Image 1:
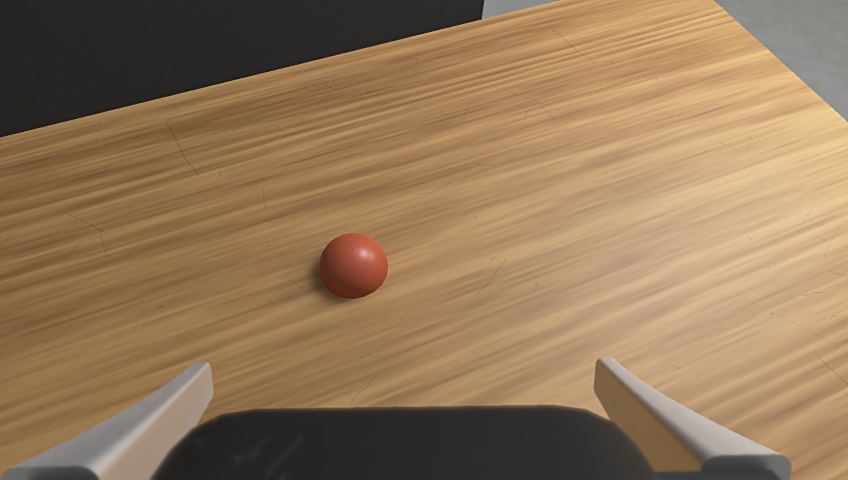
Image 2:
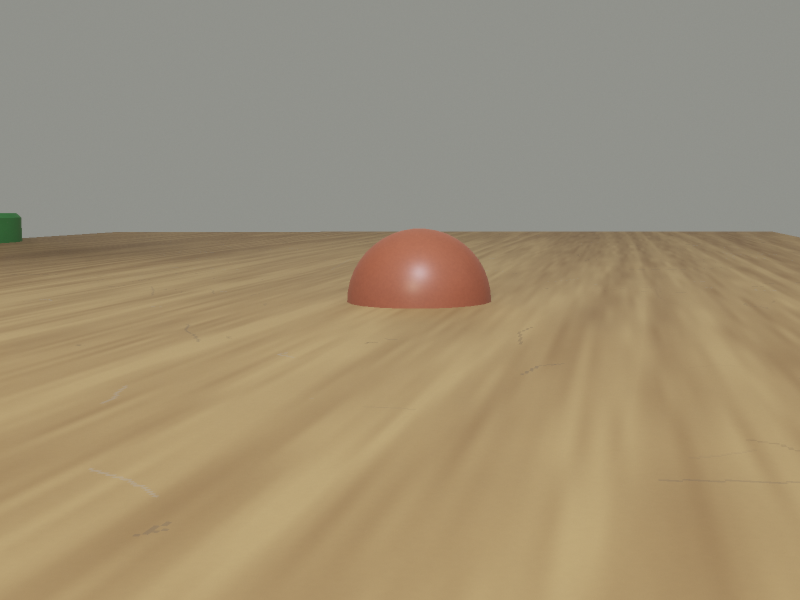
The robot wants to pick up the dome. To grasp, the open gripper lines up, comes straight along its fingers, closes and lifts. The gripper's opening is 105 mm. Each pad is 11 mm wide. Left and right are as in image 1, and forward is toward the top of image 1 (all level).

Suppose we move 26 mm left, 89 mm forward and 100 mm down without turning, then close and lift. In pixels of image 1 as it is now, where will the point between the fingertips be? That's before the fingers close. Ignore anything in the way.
(358, 266)

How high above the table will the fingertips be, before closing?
17 mm

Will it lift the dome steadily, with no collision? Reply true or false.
false

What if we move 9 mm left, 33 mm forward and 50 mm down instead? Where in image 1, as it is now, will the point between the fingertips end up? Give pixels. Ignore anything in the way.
(385, 331)
